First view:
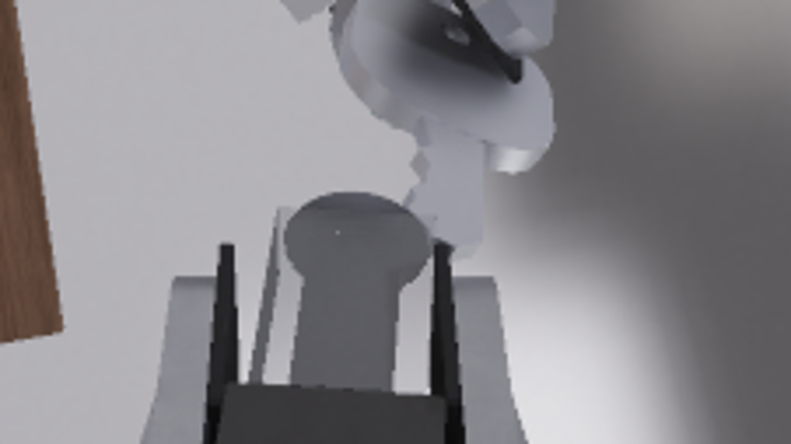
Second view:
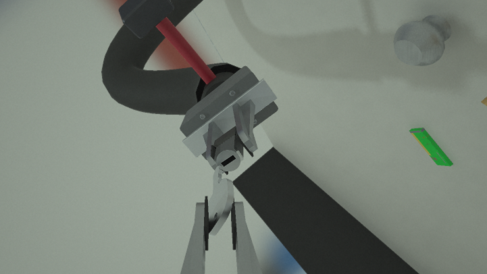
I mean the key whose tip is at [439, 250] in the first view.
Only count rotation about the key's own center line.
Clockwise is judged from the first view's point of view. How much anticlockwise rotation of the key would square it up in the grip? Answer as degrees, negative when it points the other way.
-27
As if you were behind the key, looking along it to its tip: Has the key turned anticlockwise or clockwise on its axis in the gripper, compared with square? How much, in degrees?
27° clockwise
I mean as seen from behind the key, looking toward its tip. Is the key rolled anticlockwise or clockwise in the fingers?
Clockwise
